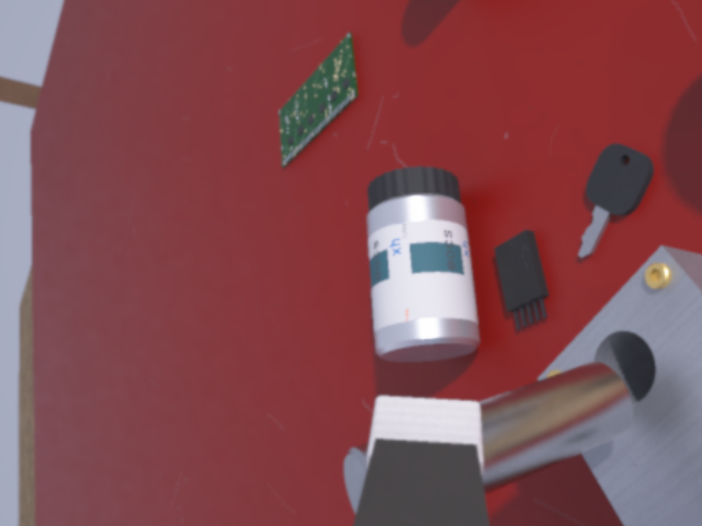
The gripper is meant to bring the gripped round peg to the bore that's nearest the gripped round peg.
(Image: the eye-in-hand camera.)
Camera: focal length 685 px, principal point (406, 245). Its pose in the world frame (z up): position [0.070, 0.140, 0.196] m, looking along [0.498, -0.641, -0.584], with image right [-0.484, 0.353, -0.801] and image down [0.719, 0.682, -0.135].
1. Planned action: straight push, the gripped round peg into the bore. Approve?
Not yet. Swing the gripped round peg's rear end 17 degrees up in the image and 11 degrees closer to the camera, pivoting on its leading end. Move the gripped round peg 7.5 mm up in the image and 2.7 mm farther from the camera. Then slide it straight in.

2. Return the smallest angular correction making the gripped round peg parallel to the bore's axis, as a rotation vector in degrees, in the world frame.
[7, -19, 0]

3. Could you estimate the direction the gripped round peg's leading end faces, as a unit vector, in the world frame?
[-0.33, -0.12, -0.94]

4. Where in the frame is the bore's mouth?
(623, 367)

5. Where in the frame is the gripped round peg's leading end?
(607, 397)

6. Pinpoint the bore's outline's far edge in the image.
(593, 367)

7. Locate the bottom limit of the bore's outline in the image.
(624, 404)

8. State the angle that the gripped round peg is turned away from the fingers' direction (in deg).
57 degrees

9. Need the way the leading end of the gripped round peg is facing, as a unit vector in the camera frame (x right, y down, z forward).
[0.87, -0.19, 0.46]

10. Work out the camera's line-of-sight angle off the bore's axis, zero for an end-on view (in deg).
36 degrees

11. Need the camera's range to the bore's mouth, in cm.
18.7 cm

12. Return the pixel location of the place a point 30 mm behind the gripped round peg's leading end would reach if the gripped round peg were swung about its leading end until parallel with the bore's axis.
(519, 396)

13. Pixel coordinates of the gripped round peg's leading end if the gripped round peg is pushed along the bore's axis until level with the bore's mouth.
(633, 397)
